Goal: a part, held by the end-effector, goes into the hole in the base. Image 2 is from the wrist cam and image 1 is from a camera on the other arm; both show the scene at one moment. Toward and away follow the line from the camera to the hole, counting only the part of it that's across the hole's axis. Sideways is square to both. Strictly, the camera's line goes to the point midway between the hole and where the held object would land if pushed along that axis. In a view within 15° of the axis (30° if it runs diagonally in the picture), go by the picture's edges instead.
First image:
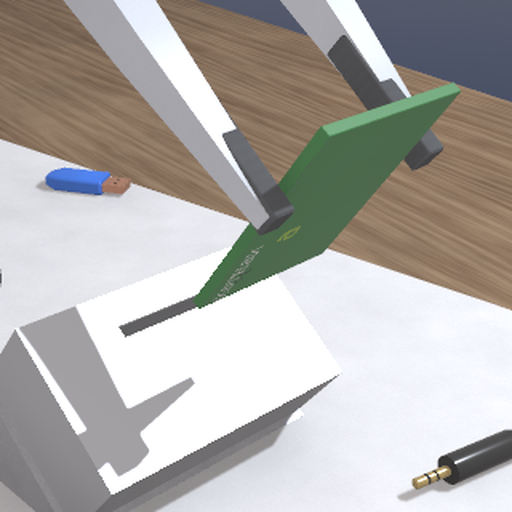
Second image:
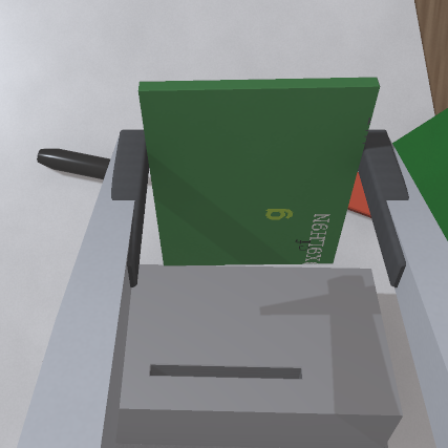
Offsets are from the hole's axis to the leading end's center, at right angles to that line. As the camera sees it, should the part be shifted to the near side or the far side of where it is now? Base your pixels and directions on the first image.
the far side
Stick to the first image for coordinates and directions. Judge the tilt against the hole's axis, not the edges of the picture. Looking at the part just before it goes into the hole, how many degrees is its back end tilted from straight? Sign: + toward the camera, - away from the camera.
-2°
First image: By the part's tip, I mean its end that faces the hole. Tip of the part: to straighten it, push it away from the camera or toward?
Away
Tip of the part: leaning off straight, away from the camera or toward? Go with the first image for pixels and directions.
Toward
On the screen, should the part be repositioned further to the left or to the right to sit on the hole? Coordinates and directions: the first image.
It should be repositioned further to the left.
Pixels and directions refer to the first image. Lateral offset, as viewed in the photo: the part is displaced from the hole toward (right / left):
Right
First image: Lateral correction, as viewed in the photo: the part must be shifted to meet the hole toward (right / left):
Left
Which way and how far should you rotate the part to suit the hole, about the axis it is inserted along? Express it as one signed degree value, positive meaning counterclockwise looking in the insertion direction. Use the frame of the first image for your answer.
-2°
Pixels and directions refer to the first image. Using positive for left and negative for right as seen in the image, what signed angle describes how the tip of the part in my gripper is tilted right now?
-2°
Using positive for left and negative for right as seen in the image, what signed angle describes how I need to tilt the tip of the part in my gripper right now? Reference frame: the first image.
2°
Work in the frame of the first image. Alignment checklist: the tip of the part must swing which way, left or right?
left
